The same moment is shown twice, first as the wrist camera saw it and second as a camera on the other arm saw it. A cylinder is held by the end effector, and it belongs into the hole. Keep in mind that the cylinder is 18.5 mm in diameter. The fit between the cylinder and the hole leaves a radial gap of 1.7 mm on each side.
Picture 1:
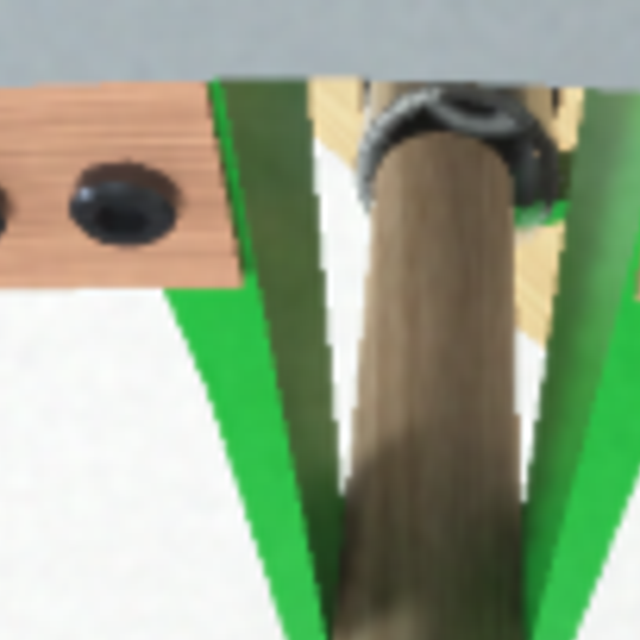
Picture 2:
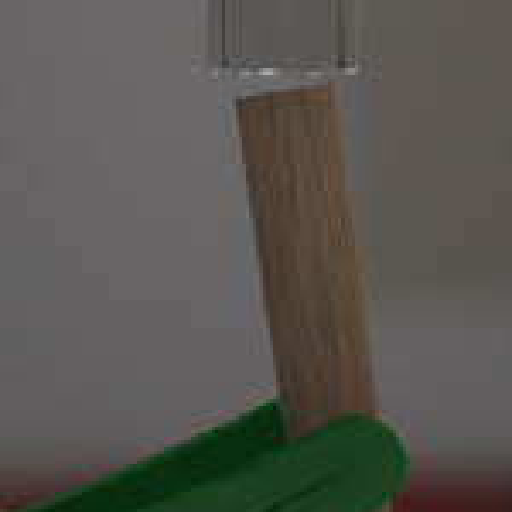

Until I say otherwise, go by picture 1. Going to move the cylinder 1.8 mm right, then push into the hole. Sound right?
No. Tilt the cylinder's back end 8° towards the camera, pivoting on its tip. Then make that move, and slide it straight in.
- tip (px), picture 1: x=443, y=190
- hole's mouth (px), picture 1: x=457, y=177
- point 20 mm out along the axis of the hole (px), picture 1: x=454, y=242
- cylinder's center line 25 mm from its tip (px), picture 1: x=439, y=300
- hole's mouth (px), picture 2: x=282, y=72
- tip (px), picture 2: x=283, y=90
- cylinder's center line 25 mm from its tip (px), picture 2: x=302, y=222
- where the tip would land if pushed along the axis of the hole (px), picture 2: x=283, y=72
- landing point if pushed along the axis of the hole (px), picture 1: x=443, y=180
